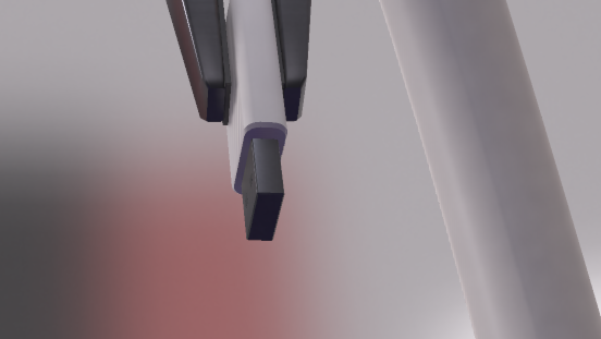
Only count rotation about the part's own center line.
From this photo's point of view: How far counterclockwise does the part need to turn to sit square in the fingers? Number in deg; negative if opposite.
4.6
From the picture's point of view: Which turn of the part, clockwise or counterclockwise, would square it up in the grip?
Counterclockwise
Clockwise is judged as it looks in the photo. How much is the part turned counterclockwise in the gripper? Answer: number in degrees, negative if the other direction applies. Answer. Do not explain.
-4.6
